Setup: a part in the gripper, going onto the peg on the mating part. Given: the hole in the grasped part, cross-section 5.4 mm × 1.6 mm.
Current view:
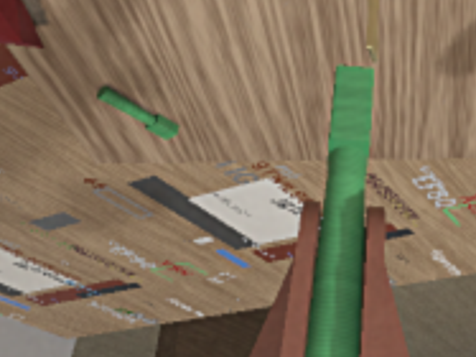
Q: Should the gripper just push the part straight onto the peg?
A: Not yet. Tilt the part's back end 2° to the right, pivoting on its leading end. Turn it 16° anticlockwise, as seen from its back end. Move the part 0.34 cm to the right. Then slide it straight on.
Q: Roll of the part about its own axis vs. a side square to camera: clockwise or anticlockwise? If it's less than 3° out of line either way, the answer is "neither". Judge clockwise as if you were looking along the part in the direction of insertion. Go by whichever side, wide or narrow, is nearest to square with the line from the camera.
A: neither
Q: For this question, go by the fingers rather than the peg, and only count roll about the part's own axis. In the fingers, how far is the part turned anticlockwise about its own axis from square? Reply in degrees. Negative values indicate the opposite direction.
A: 0
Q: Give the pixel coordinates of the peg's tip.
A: x=372, y=55
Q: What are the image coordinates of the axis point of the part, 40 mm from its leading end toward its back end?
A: x=336, y=295
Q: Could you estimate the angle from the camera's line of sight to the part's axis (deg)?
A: 52°
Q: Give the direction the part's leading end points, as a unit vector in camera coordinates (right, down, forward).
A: [0.08, -0.79, 0.61]
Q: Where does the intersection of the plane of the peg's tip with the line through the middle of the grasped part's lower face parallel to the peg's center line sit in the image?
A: x=354, y=53
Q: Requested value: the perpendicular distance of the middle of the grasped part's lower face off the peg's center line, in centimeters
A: 0.34 cm
